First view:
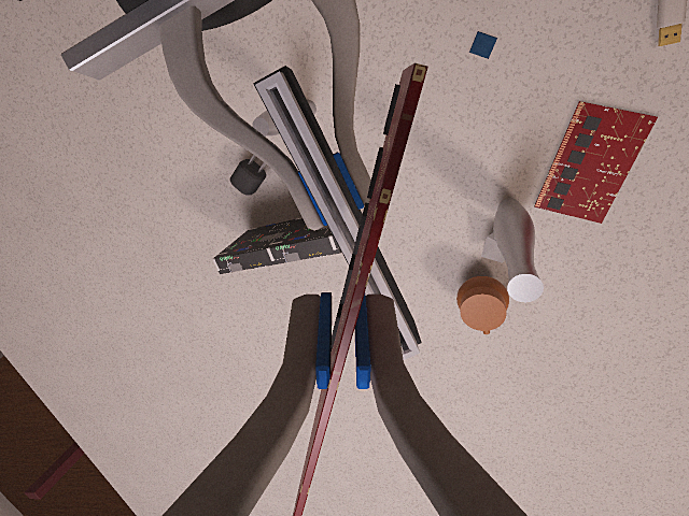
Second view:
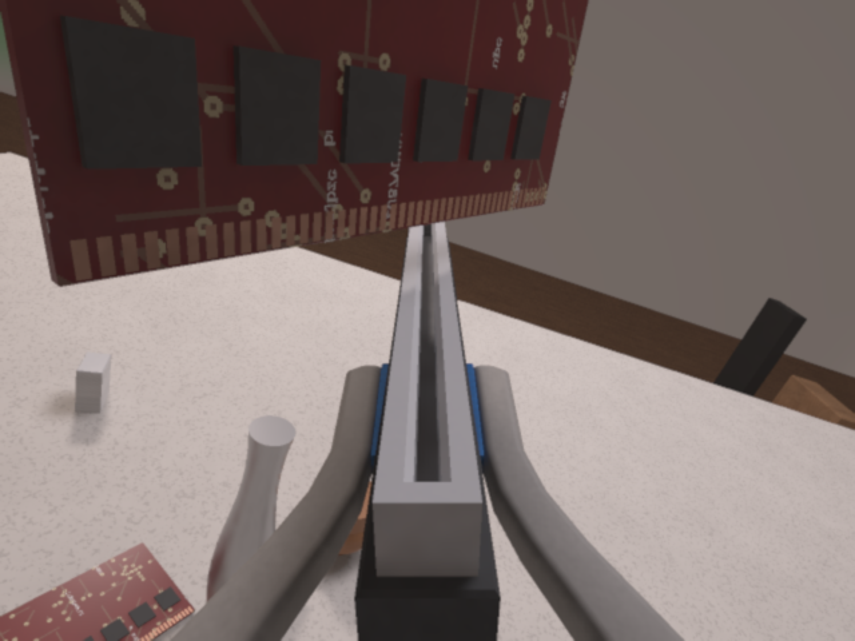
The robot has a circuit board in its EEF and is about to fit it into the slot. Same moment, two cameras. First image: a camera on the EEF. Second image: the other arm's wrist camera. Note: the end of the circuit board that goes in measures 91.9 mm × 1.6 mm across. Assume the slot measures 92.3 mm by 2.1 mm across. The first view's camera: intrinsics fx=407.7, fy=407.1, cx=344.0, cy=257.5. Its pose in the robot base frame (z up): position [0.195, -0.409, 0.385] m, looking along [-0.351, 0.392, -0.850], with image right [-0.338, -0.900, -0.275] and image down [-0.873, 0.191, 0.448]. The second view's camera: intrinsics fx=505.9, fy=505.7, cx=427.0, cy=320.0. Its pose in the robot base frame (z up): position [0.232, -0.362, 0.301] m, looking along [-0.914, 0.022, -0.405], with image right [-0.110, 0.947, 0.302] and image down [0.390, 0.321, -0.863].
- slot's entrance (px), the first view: (347, 235)
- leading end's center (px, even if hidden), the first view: (361, 242)
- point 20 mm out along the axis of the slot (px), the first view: (348, 259)
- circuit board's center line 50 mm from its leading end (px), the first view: (341, 346)
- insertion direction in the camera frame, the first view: [-0.01, -0.36, 0.93]
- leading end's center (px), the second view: (404, 227)
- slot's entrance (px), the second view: (427, 273)
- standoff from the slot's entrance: 7.0 mm
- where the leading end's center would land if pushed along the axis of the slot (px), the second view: (405, 270)
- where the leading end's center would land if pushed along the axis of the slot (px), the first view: (360, 235)
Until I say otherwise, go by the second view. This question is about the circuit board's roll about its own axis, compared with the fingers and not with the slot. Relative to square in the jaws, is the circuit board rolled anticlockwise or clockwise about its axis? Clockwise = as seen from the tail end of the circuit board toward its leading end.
clockwise
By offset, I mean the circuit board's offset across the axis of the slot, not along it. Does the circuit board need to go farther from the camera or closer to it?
Closer to the camera, by 1.6 mm.
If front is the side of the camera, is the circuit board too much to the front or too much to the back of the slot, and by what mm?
Too much to the back, 1.6 mm.
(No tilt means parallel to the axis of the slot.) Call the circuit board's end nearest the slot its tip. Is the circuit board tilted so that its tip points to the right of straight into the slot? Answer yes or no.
no
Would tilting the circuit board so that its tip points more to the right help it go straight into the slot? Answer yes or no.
yes
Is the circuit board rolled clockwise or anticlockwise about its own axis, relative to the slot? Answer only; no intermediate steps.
clockwise
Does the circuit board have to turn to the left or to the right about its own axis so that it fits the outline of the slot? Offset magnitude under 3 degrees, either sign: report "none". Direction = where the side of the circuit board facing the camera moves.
right
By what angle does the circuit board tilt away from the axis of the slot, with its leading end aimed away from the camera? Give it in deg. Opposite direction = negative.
0.3
